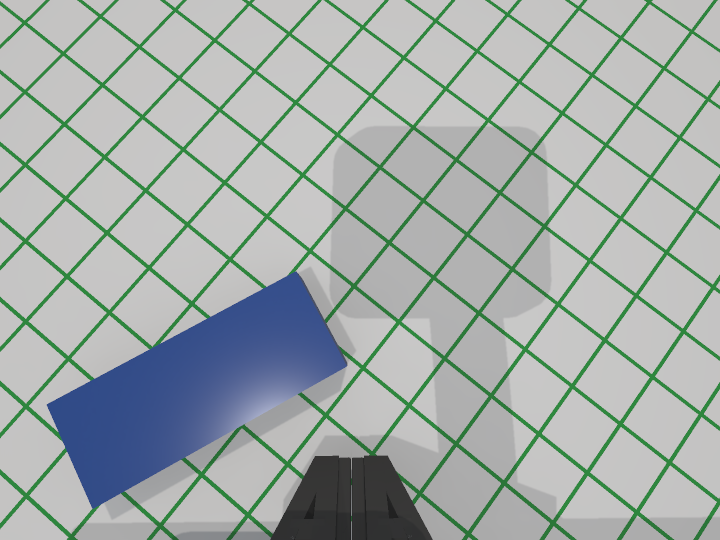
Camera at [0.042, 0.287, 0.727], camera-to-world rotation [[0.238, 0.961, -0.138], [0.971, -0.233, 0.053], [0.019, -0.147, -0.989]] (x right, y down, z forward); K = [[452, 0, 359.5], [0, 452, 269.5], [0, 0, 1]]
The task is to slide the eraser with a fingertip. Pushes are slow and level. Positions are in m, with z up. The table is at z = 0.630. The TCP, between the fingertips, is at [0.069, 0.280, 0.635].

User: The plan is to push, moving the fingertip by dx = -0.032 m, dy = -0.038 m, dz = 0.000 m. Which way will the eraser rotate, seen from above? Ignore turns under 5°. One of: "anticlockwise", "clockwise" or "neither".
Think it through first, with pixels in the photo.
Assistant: The push goes from [351, 485] to [124, 367].
In the photo, it goes mostly left.
The center of mass is at [208, 382].
The push's line passes below the center of mass.
Pushing left, below the center of mass, turns it clockwise.
Answer: clockwise
